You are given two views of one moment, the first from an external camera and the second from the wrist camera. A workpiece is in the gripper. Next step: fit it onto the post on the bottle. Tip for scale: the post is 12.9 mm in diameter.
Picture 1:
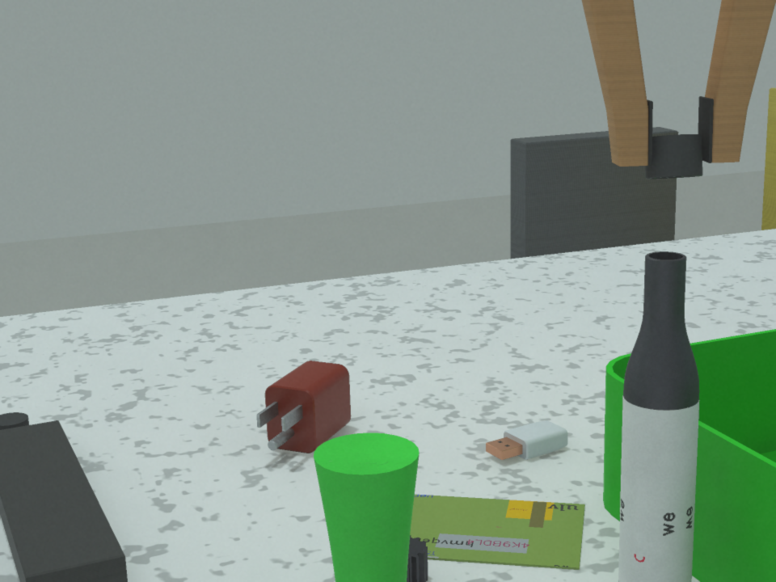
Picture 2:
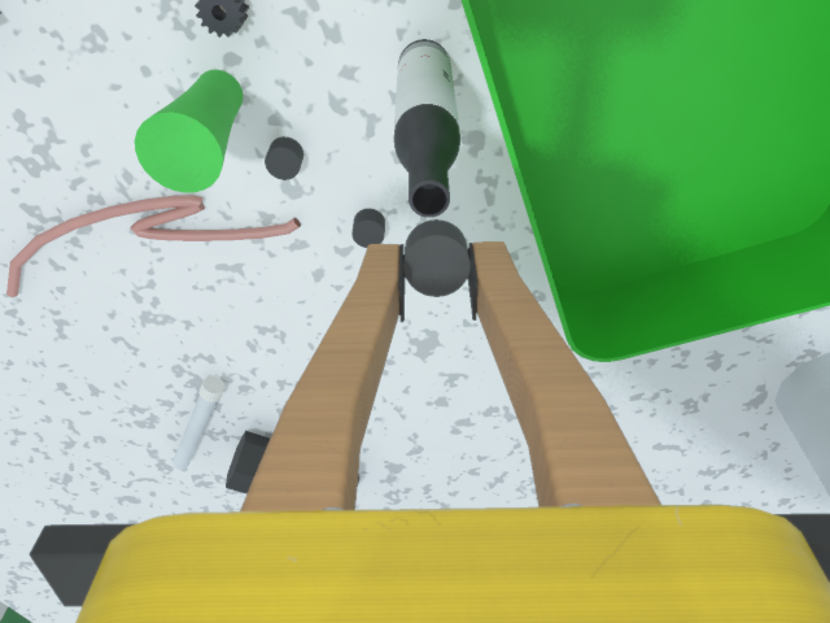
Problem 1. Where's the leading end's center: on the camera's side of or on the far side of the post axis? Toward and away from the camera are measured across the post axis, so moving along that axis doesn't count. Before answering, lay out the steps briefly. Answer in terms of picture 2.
Picture 2: leading end at (436,249), post at (429,199)
Picture 1: leading end at (673,177), post at (665,256)
Let g be the gap along the axis, d the offset away from picture 2's camera, and s the offset to the right in picture 2
s ≈ 1.3 mm
In picture 2 it looks 13.6 mm out along the axis: 0.48 g + 0.87 d - 0.01 s = 13.6
In picture 1 it looks 24.4 mm out along the axis: 0.97 g - 0.23 d + 0.07 s = 24.4
Solving: g = 25.4 mm, d = 1.6 mm
So: far side
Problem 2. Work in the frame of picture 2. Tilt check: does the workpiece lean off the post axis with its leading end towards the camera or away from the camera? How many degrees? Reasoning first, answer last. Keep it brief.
If it were straight, the workpiece would be seen about 33° from end-on
It's seen about 21° from end-on
Its rear end leans 33 - 21 = 12° towards the camera, so its leading end points away from the camera
So: away, 12 deg
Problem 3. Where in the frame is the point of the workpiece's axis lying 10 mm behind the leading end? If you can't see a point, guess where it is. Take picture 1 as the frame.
(672,145)
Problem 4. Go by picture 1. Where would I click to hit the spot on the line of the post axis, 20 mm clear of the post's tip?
(667,193)
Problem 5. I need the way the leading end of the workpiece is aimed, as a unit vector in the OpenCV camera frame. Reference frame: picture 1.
[0.05, 1.00, 0.06]
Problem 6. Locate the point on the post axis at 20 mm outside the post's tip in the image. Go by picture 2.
(430,234)
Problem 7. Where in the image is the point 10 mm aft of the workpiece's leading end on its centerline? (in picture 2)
(436,262)
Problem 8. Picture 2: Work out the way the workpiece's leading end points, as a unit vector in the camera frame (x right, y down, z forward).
[0.01, -0.45, 0.89]
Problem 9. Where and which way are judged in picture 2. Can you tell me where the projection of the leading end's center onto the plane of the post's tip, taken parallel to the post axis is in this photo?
(433,203)
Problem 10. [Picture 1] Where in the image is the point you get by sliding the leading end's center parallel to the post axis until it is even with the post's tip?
(671,256)
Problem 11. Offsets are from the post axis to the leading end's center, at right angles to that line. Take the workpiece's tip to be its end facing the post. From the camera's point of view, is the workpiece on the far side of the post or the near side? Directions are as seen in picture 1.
The near side
